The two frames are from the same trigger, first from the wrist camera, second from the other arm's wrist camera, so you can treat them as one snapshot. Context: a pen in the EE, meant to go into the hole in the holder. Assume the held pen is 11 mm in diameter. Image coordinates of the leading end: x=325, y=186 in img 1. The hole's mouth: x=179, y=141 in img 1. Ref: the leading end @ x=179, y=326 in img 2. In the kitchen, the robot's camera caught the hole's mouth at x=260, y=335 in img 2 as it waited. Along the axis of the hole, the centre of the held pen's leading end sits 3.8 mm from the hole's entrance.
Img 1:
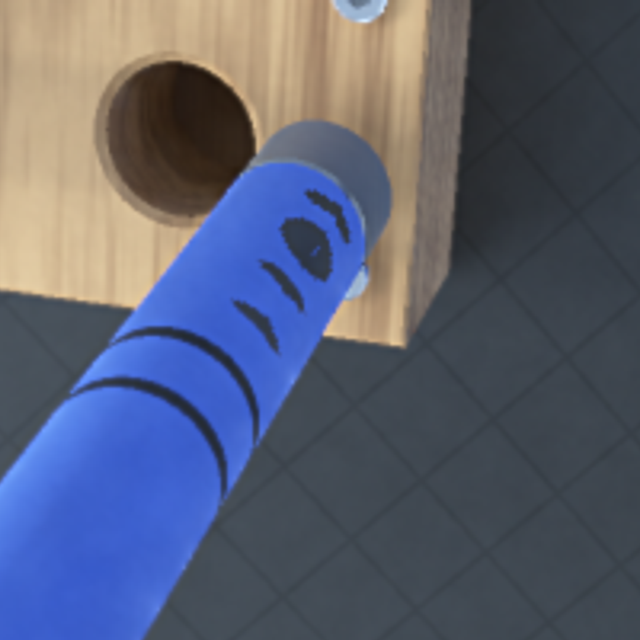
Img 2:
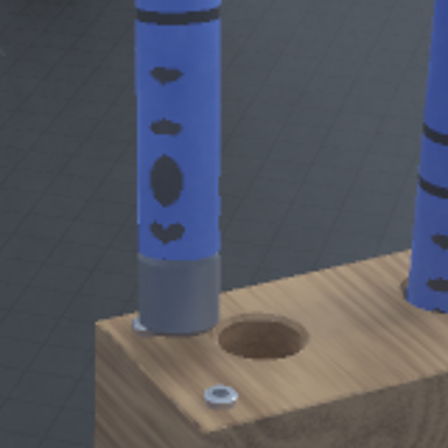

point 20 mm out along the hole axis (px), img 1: x=118, y=183
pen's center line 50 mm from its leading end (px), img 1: x=141, y=458
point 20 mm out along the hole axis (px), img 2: x=267, y=206
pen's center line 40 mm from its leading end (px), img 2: x=177, y=37
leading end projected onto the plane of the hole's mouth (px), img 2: x=178, y=350
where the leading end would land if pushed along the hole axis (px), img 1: x=333, y=178
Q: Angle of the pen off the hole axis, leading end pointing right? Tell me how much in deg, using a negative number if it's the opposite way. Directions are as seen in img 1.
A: +4.7
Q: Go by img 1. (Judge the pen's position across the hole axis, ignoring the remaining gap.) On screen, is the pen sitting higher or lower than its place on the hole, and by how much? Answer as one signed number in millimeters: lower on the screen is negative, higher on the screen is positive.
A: -3 mm
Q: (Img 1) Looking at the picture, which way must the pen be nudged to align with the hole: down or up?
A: Up
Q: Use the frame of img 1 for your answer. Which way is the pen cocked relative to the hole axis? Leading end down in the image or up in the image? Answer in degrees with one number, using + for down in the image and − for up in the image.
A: -9.3
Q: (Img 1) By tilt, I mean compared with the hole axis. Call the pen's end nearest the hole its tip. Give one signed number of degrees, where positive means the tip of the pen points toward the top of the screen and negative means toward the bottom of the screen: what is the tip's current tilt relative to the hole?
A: 9.3
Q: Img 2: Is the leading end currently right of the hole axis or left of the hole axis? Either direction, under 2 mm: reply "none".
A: left
